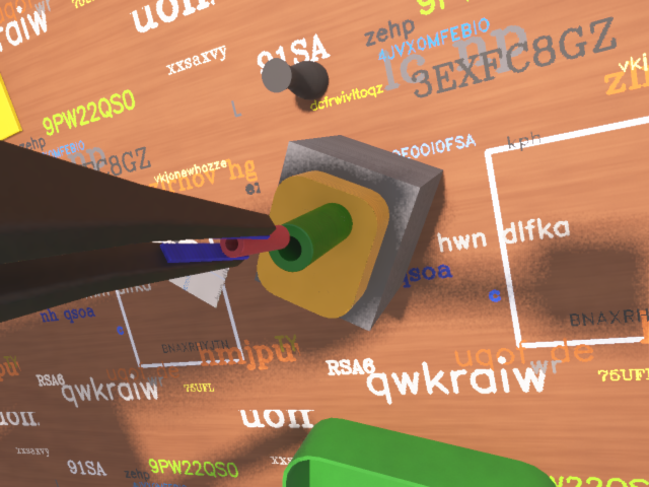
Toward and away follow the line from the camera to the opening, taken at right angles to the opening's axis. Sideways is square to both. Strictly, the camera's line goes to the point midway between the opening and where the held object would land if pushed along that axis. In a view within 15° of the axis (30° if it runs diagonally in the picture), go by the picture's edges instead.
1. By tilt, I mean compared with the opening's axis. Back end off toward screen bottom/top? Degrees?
Toward screen top, 8.9°

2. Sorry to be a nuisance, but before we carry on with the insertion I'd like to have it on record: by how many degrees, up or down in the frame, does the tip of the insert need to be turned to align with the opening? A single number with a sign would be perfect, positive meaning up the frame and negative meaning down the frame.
+8.9°

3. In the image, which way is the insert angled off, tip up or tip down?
Tip down

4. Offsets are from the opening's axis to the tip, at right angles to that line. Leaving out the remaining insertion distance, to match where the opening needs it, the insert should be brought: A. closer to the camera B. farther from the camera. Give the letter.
B

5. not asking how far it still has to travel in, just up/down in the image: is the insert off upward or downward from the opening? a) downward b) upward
b

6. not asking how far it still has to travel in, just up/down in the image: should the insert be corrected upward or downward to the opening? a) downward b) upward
a
